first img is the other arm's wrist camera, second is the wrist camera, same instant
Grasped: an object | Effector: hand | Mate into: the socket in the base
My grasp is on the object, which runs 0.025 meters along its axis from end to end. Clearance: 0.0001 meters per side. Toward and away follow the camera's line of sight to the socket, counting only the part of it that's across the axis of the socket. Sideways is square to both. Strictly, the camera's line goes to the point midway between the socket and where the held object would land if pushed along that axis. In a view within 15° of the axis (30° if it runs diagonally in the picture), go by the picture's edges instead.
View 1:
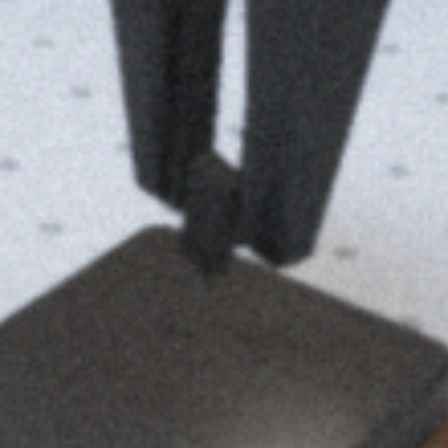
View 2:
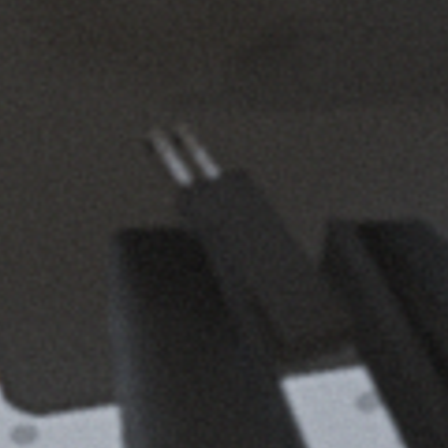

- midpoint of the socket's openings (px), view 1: (180,331)
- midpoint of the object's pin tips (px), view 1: (196,297)
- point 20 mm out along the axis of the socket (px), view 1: (190,191)
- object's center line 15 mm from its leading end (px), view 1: (210,221)
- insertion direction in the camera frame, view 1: [-0.06, 0.78, 0.62]
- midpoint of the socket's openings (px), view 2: (166,143)
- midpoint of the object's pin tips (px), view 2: (168,129)
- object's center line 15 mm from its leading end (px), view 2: (253,254)
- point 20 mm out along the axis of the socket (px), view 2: (219,280)
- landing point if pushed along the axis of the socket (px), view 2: (160,111)
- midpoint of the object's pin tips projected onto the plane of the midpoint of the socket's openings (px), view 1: (195,319)
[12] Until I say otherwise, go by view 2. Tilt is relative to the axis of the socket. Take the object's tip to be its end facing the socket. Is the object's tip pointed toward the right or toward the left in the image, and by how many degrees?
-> Toward the left, 10°
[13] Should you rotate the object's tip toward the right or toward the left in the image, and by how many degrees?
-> Toward the right, 10°
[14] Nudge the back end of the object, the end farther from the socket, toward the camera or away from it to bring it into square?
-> Toward the camera
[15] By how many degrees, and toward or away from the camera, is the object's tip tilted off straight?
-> 18 degrees, toward the camera.
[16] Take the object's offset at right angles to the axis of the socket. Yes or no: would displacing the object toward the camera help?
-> No
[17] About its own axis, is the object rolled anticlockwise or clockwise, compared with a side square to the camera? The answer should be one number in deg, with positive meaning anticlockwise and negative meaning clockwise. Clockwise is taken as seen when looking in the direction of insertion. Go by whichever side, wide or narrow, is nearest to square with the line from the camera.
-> -32
